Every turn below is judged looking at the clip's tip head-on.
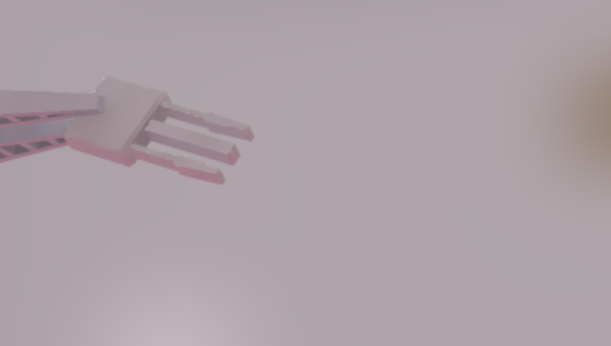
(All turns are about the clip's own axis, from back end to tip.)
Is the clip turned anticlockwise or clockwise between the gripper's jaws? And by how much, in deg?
clockwise, 18 degrees
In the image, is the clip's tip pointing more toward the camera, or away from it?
toward
